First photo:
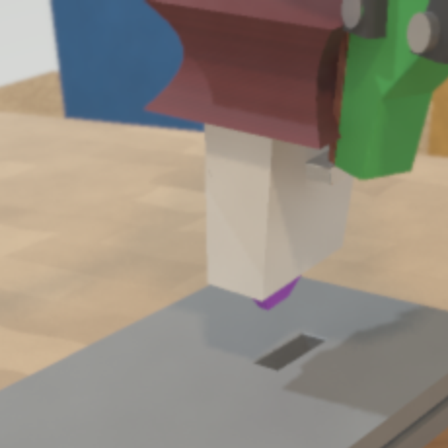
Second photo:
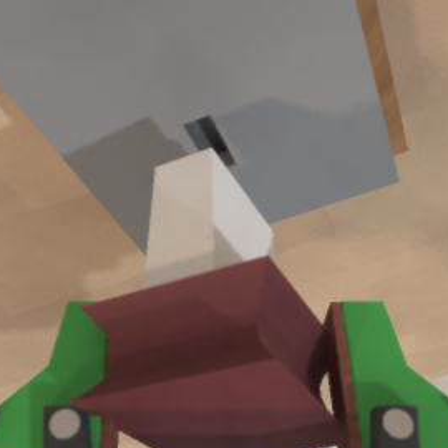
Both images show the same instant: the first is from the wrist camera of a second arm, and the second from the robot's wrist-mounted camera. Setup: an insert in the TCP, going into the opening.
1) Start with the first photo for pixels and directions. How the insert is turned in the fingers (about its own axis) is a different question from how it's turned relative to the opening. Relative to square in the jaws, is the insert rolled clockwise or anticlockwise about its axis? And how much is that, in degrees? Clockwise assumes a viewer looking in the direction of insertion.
anticlockwise, 28 degrees

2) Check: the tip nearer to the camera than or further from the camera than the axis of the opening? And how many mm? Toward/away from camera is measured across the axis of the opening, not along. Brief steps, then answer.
The first photo: tip at [274, 302], opening at [290, 350]
The second photo: tip at [216, 171], opening at [210, 146]
Let g be the gap along the axis, d the offset away from the first photo's camera, and s the offset to the right in the first photo
s ≈ -3.2 mm
In the first photo it looks 9.3 mm out along the axis: 0.9 g + 0.43 d = 9.3
In the second photo it looks 0.3 mm across the axis (right is positive): 0.78 d - 0.63 s = 0.3
Solving: g = 11.4 mm, d = -2.2 mm
Answer: nearer, 2.2 mm

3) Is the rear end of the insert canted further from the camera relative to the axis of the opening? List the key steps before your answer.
If it were straight, the insert would be seen about 68° from end-on
It's seen about 64° from end-on
Its rear end leans 68 - 64 = 4° nearer to the camera, so its tip points further from the camera
Answer: no

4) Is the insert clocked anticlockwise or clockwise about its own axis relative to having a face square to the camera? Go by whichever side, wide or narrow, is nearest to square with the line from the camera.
clockwise

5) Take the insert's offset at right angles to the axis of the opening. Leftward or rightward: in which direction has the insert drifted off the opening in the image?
Leftward

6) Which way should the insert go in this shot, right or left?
It should go right.

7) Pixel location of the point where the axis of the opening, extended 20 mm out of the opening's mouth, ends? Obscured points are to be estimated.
[290, 253]

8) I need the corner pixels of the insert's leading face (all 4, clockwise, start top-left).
[259, 307], [279, 293], [288, 296], [268, 310]

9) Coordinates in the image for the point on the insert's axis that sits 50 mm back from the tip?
[297, 14]

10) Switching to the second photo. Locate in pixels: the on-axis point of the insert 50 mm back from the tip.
[223, 404]

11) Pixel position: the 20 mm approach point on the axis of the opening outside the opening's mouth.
[222, 215]

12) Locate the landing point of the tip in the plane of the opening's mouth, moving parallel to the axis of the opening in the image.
[210, 133]

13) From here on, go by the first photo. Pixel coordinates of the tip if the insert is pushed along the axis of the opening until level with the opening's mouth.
[274, 355]

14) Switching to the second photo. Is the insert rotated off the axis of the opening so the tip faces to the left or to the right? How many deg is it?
right, 6 degrees

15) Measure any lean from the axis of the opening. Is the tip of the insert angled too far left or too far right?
Too far right
